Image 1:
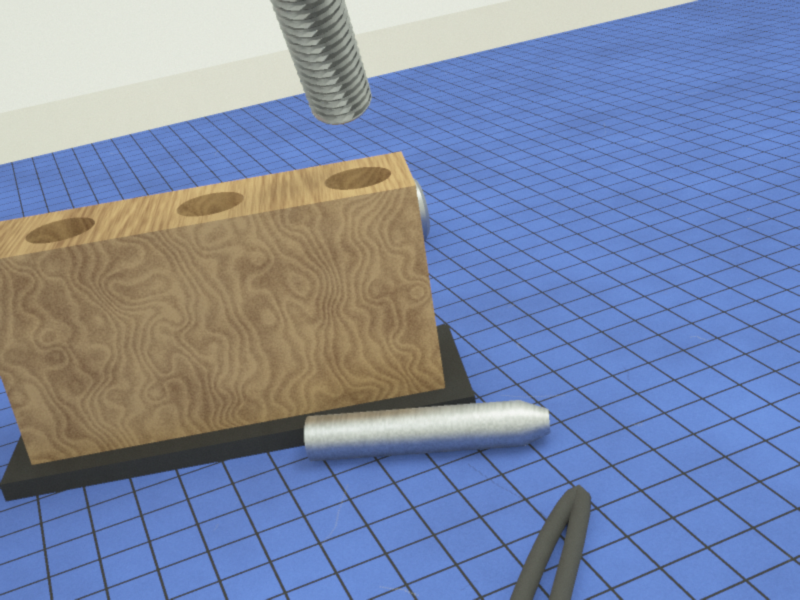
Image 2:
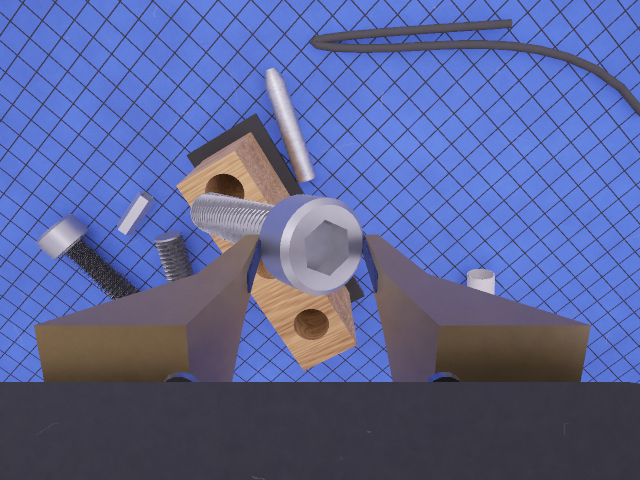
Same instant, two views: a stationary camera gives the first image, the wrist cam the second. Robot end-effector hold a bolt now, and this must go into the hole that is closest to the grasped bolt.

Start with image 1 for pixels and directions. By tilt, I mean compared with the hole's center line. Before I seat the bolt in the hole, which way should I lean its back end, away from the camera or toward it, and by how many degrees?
Away from the camera, by 32 degrees.
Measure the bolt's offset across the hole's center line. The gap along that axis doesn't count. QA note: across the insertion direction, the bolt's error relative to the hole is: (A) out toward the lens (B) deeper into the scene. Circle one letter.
B
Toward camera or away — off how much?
5.4 mm away from the camera.
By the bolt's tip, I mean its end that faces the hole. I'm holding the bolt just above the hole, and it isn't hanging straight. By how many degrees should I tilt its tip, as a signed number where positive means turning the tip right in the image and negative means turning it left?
-6°
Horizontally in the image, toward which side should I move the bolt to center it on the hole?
The right.
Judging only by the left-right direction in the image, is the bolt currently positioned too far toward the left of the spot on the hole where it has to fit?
Yes
